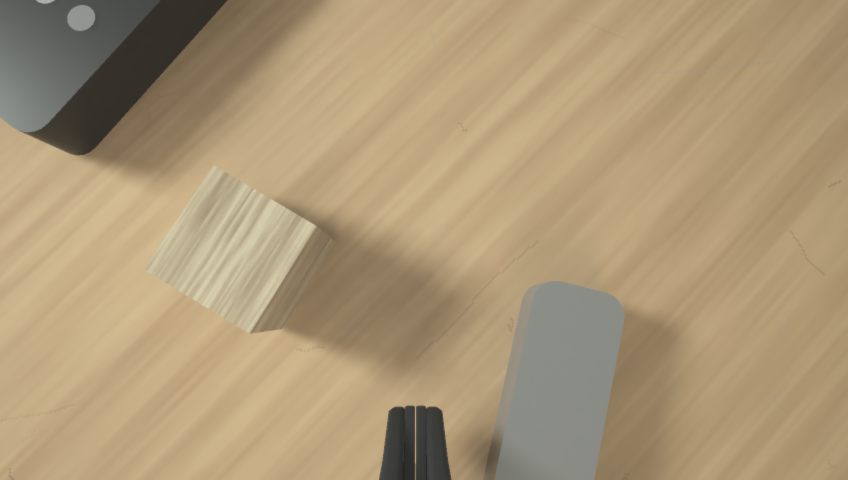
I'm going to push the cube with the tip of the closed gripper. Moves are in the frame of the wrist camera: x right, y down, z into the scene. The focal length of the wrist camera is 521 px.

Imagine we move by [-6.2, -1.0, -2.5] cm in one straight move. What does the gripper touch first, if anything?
Nothing

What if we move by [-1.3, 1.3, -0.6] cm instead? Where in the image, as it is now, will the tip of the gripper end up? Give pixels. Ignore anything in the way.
[360, 479]
